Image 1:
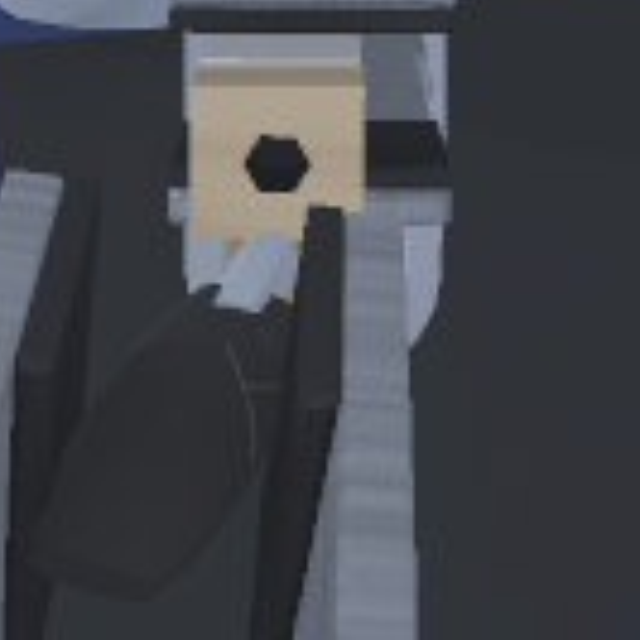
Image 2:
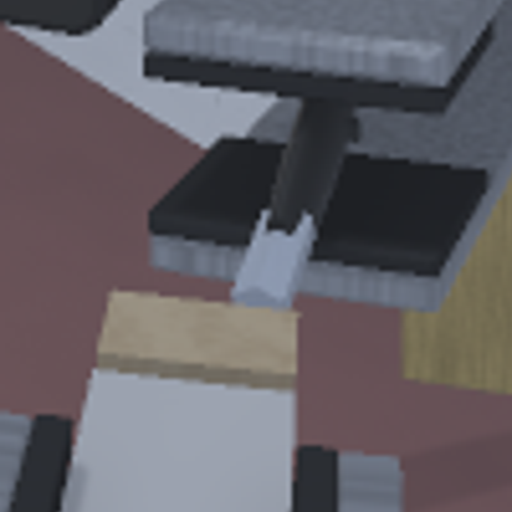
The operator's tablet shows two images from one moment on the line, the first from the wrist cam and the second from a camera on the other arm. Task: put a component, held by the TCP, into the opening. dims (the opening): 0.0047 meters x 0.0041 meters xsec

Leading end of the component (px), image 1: [271, 255]
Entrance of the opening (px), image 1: [276, 164]
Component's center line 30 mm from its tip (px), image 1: [113, 542]
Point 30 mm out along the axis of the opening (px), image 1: [258, 324]
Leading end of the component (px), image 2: [257, 309]
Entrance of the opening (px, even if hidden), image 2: [196, 382]
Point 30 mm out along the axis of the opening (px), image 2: [224, 166]
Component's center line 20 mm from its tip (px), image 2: [321, 133]
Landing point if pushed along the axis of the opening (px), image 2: [251, 387]
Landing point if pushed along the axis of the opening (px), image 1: [276, 210]
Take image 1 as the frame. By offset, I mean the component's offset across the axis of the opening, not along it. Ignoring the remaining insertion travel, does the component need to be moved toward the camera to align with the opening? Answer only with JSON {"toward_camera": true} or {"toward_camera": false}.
{"toward_camera": true}
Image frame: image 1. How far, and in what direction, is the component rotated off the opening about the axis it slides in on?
7.4 degrees clockwise
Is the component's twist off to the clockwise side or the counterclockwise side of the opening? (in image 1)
clockwise
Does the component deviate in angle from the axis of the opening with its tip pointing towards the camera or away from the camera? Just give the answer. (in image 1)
Towards
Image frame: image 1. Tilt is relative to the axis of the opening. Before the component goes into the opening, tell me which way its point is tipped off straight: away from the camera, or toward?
Toward
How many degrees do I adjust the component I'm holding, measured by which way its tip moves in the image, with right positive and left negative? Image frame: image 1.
-11.2°
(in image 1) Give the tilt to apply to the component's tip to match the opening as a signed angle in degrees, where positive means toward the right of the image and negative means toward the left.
-11.2°
